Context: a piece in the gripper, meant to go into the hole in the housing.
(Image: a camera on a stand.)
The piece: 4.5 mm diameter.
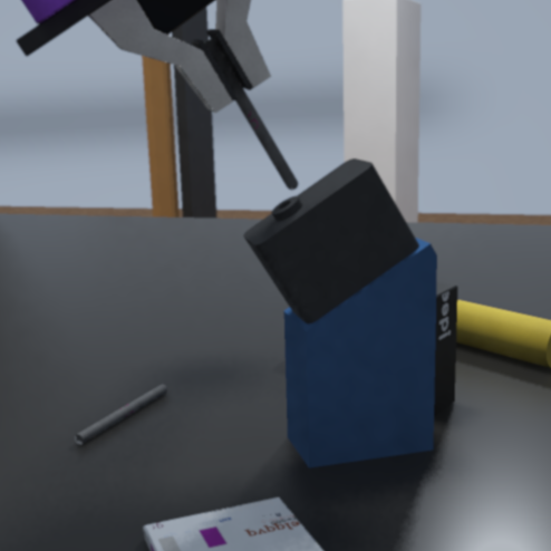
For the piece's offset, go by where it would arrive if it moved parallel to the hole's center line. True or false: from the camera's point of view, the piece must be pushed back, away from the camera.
False
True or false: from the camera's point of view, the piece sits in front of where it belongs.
False
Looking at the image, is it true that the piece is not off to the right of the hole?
No
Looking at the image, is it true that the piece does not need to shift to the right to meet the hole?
Yes
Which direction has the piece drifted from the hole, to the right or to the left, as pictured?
It has drifted to the right.
